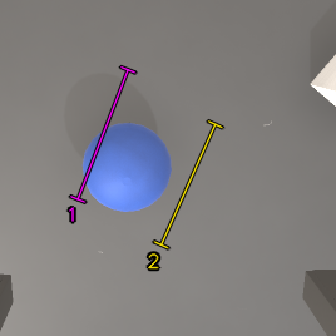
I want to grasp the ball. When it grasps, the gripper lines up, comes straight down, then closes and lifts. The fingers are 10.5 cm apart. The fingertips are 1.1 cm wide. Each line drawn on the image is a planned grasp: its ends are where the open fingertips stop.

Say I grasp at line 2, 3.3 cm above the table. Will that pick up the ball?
No
